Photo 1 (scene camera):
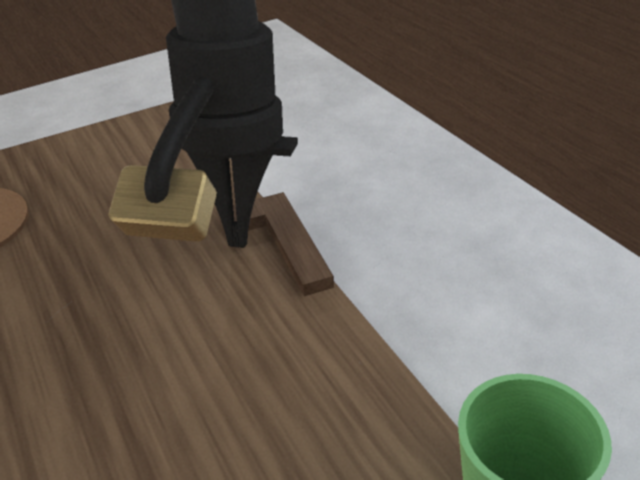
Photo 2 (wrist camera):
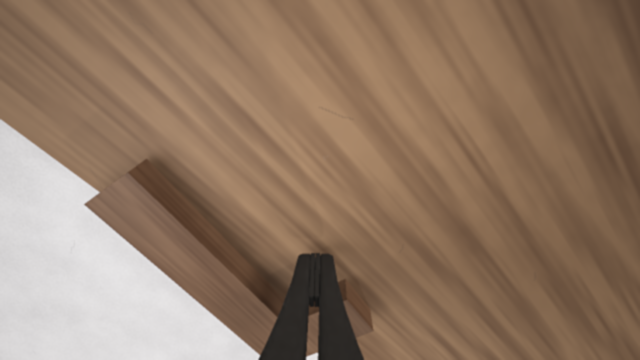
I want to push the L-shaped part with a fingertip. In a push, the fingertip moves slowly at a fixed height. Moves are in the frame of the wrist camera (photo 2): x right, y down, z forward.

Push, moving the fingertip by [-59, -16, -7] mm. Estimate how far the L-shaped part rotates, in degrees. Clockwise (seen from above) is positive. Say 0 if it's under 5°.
-14

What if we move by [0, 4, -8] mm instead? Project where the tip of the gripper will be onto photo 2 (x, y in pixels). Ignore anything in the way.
[315, 272]
